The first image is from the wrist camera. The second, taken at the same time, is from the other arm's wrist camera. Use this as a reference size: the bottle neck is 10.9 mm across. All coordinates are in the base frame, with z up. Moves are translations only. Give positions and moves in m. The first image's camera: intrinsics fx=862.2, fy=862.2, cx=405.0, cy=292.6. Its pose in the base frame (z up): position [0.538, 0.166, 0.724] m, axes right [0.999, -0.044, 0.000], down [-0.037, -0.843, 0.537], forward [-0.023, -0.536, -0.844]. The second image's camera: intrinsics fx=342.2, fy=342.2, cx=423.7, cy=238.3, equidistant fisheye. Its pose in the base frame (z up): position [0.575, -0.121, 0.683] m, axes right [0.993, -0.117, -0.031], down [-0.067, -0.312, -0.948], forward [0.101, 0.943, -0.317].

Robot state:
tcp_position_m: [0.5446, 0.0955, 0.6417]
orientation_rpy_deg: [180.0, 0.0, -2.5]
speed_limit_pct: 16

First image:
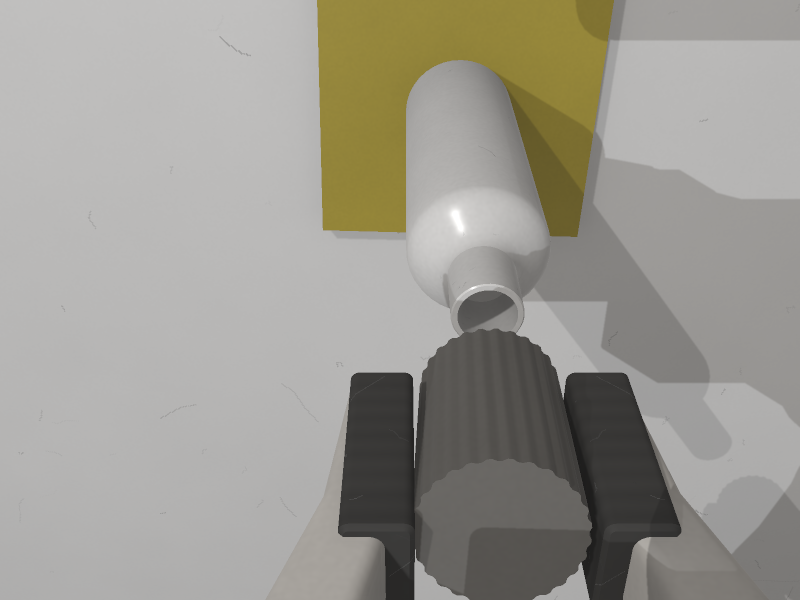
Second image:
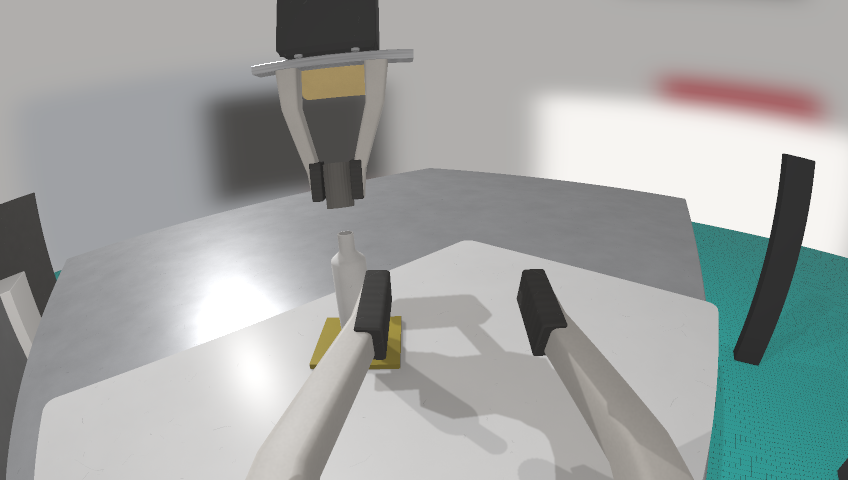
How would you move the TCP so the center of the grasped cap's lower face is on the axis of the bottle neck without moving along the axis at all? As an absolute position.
[0.5458, 0.0953, 0.6417]
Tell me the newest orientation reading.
[180.0, 0.0, -2.5]
